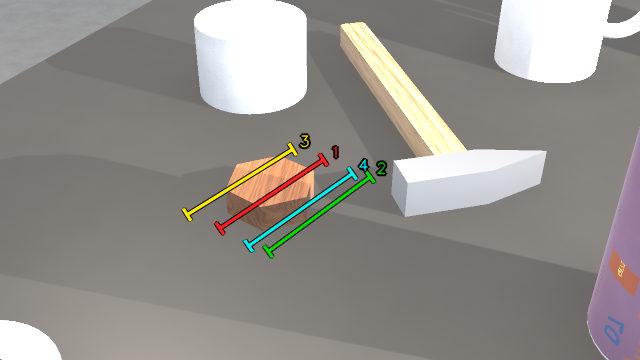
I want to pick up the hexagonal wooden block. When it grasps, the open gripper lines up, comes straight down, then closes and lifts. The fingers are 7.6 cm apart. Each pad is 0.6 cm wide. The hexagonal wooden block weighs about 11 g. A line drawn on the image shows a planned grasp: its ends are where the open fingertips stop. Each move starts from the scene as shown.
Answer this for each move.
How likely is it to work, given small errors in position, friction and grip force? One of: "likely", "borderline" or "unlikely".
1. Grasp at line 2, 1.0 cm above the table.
unlikely
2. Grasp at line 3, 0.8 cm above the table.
unlikely
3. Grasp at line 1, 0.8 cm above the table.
likely
